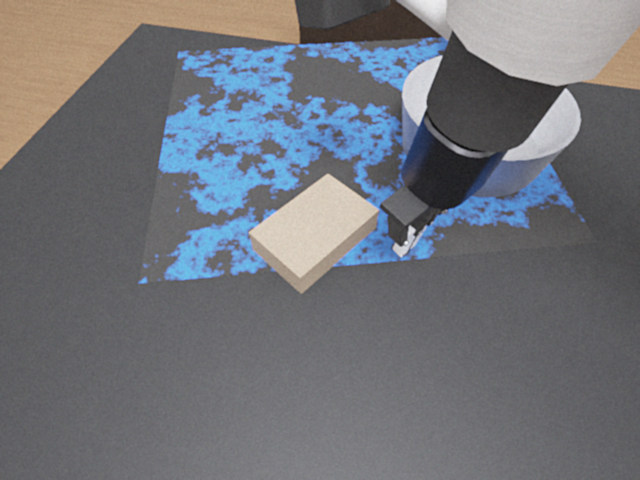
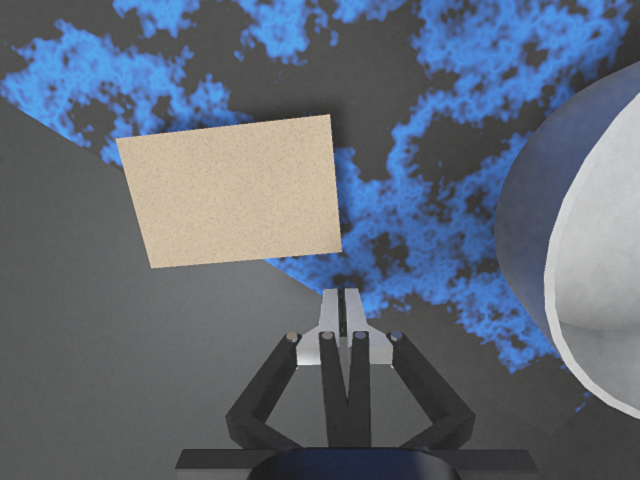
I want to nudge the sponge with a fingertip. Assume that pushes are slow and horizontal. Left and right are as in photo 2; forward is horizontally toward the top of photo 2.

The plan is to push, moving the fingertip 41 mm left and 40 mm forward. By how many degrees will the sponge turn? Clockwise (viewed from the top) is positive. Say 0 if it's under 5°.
0

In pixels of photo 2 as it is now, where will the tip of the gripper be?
(262, 224)
